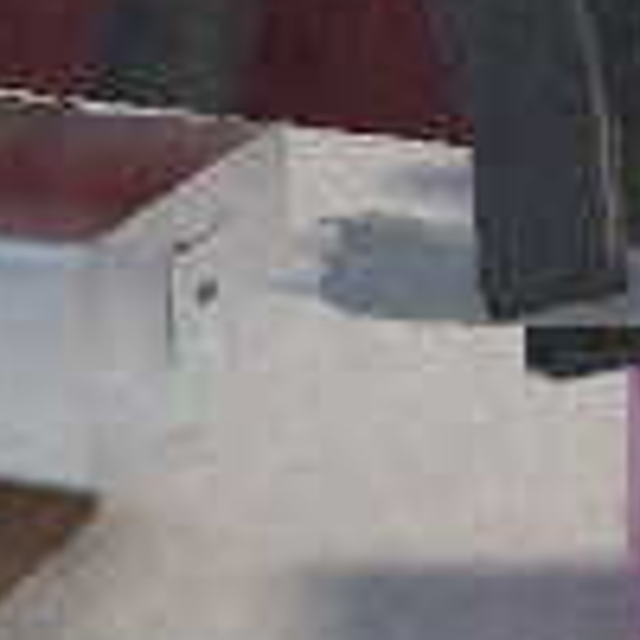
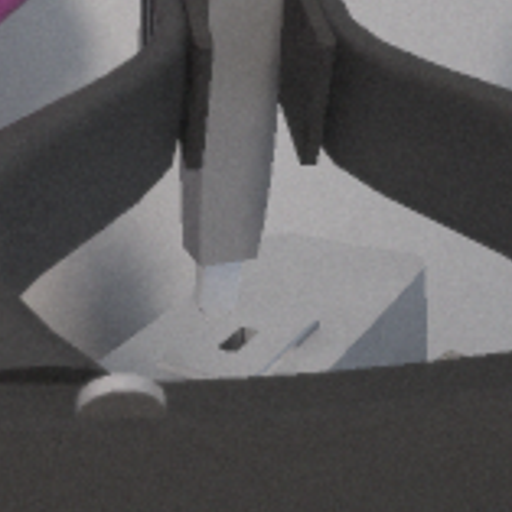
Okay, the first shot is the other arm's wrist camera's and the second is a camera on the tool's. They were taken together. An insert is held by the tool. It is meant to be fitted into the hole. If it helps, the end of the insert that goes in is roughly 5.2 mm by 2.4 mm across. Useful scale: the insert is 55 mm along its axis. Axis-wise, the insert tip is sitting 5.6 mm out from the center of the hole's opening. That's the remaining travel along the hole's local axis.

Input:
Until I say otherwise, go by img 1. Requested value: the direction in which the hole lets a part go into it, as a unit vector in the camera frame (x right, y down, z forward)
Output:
[-0.92, -0.09, 0.37]
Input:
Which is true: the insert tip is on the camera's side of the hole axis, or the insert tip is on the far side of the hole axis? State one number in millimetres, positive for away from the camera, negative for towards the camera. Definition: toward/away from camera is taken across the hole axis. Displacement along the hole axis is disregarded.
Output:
+3.9
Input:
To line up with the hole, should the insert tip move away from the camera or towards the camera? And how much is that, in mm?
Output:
Towards, 3.9 mm
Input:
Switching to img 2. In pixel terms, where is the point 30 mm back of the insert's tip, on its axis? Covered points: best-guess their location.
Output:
[229, 91]
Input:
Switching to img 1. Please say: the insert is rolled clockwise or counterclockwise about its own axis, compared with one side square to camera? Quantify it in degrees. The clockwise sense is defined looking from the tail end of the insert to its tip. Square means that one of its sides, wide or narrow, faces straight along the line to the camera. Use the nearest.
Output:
Can't tell exactly from this view: probably between 40° clockwise and 25° counterclockwise. I'd look again from closer, or from another side.
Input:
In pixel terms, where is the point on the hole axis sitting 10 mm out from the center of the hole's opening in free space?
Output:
[288, 296]
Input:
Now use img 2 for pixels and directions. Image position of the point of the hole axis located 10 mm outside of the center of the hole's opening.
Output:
[231, 273]
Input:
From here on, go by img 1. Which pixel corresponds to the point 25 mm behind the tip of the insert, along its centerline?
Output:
[463, 285]
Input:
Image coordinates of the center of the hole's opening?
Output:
[206, 289]
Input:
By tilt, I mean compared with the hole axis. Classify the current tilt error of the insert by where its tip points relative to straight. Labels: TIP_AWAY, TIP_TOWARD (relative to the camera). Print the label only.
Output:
TIP_AWAY
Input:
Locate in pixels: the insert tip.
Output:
[265, 283]
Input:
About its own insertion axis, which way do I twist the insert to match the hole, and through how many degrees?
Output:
Counterclockwise, through 31 degrees.
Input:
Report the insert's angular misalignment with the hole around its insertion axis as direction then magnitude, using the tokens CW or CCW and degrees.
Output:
CW 31
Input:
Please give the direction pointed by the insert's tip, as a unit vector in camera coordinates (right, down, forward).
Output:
[-0.86, -0.02, 0.51]
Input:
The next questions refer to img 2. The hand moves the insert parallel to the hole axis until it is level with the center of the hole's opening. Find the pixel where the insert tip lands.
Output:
[219, 355]
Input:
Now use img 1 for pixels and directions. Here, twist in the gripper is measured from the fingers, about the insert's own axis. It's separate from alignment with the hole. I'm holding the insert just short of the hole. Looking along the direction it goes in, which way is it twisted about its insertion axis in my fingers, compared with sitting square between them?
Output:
Counterclockwise
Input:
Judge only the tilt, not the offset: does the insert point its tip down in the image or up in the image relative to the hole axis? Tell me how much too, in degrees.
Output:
Down, 4°
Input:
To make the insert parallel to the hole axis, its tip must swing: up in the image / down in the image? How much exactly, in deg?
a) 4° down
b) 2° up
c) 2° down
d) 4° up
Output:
d
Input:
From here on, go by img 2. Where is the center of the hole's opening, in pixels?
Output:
[238, 339]
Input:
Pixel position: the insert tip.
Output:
[215, 318]
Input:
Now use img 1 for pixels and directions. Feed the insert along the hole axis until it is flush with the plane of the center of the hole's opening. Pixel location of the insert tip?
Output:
[220, 278]
